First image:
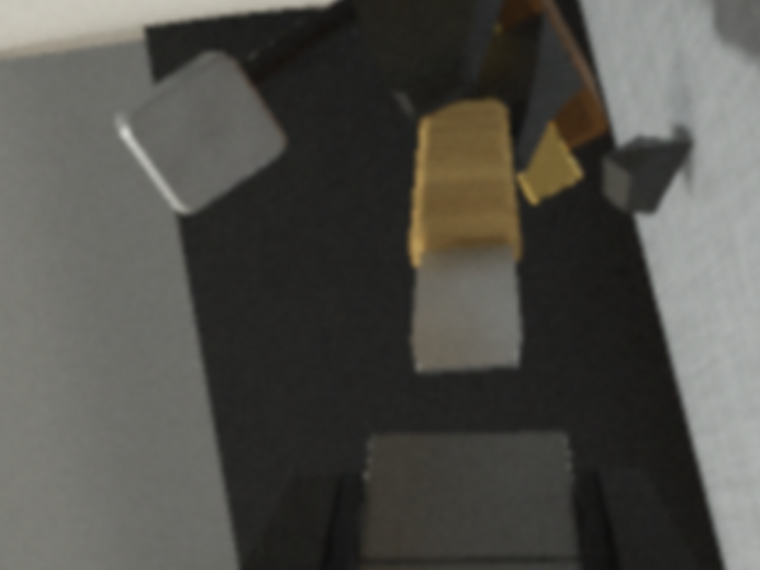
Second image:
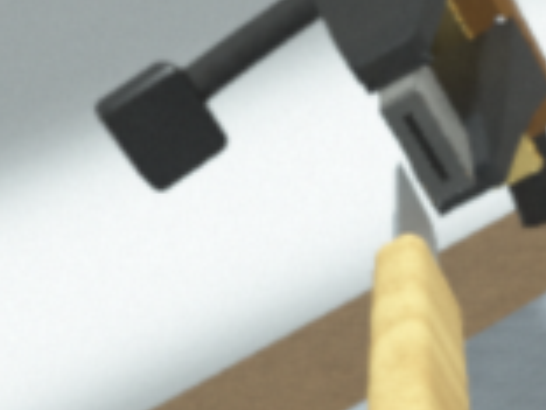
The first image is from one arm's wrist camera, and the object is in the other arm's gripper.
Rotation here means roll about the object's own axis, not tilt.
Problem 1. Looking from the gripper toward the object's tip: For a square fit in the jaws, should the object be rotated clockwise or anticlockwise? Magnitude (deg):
clockwise, 25 degrees
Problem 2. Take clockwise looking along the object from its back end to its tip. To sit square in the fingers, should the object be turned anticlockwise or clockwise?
clockwise
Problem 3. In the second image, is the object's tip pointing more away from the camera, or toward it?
away
